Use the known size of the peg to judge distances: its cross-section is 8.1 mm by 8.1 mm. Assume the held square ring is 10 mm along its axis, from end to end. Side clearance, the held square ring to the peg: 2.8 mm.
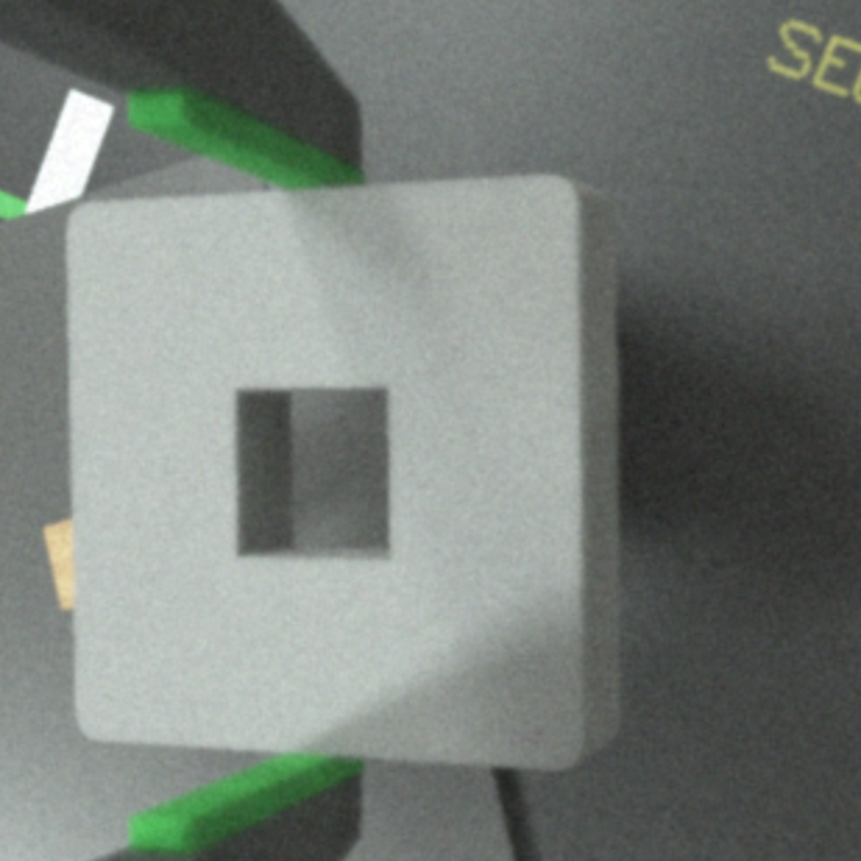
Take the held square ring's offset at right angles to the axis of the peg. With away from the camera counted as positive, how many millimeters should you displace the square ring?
32.5 mm
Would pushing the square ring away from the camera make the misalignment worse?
No
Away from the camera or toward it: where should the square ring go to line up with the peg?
Away from it
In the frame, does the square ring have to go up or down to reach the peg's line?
It has to go down in the frame.
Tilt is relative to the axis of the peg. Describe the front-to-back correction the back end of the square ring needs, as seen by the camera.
Leaning toward the camera
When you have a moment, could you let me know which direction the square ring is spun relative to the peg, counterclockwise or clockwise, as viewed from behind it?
Clockwise
